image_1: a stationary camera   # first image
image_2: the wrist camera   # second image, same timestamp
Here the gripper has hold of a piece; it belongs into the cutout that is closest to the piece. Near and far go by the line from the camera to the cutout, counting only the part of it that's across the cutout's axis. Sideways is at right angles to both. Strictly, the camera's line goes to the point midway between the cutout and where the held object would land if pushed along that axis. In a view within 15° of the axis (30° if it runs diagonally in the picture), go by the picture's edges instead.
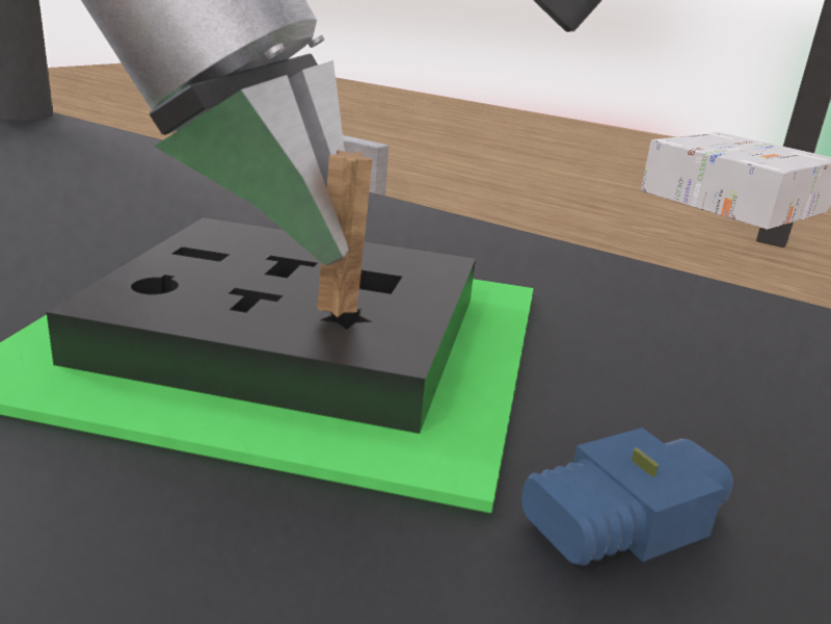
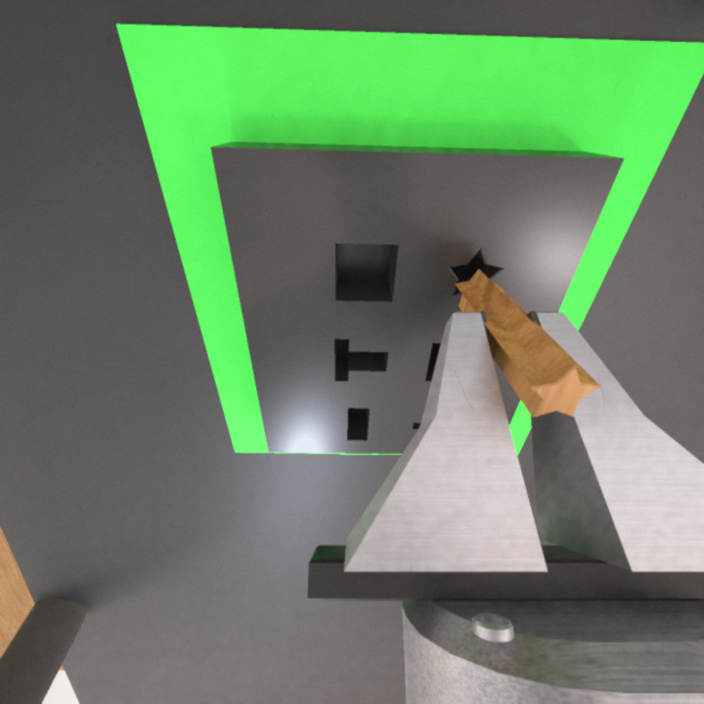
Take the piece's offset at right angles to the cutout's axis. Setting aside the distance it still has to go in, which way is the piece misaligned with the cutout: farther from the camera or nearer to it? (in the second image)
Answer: Farther

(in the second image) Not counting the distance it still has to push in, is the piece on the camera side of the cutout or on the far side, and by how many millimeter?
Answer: On the far side, 2.2 mm.

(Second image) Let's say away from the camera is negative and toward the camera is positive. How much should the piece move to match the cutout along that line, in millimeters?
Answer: +2.2 mm

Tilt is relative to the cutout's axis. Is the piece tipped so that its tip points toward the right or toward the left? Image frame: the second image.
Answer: Its tip points toward the left.

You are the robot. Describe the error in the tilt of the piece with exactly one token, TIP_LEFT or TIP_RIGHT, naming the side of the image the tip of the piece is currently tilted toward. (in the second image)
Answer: TIP_LEFT

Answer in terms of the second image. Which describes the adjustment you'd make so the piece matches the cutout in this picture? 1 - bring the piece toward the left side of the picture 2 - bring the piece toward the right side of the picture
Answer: 2

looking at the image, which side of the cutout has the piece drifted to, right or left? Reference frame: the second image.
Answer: left

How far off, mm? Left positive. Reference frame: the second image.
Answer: 2.0 mm

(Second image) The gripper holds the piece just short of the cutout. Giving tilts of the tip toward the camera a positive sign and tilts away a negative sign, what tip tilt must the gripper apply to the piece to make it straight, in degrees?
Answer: +2°

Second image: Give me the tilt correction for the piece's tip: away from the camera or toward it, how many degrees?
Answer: Toward the camera, 2°

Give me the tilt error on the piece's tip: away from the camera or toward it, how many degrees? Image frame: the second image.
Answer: Away from the camera, 2°
